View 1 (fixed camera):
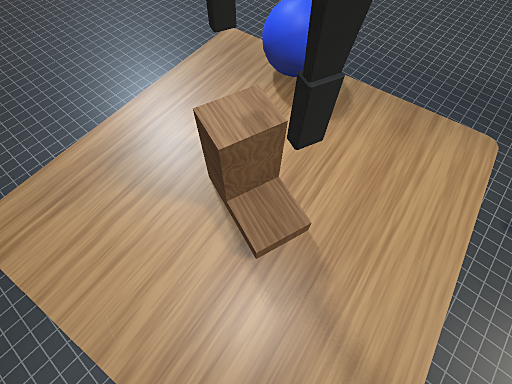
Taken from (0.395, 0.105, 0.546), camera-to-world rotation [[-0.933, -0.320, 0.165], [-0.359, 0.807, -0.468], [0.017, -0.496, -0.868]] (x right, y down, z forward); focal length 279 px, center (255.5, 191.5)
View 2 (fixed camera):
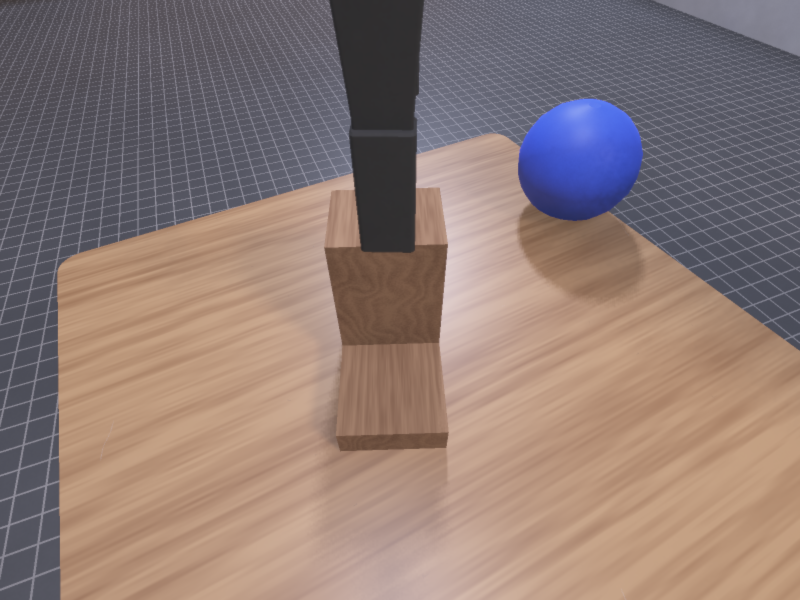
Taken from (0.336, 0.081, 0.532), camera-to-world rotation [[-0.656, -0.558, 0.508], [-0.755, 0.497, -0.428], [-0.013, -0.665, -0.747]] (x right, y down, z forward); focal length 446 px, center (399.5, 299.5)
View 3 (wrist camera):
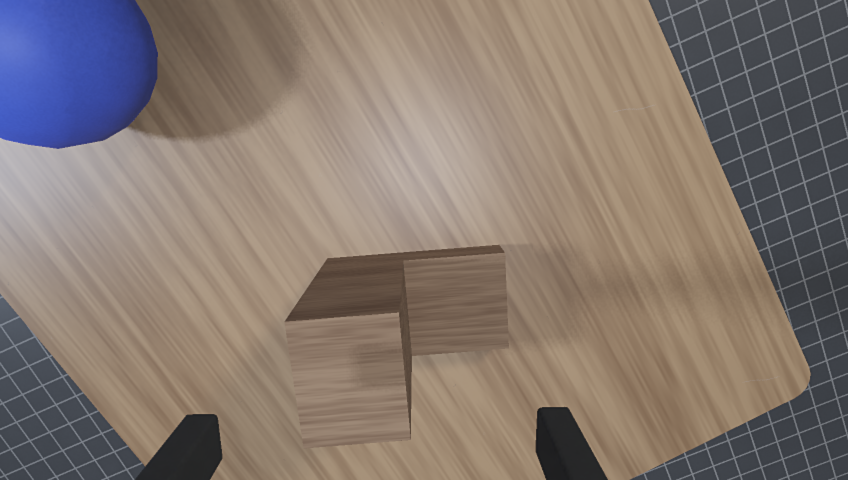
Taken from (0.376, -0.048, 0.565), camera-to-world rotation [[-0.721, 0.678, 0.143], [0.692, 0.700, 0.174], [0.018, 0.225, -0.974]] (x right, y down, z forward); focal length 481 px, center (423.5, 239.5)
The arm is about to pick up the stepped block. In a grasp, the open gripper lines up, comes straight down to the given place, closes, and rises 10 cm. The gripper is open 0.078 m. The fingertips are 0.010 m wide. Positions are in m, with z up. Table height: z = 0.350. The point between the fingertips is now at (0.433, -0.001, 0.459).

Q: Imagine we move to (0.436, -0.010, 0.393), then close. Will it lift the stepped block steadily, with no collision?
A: Yes.

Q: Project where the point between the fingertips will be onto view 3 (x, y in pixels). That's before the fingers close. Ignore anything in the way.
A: (368, 315)

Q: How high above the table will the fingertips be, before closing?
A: 0.043 m

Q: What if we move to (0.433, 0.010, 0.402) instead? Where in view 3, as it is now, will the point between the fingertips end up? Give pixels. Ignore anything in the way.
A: (411, 356)
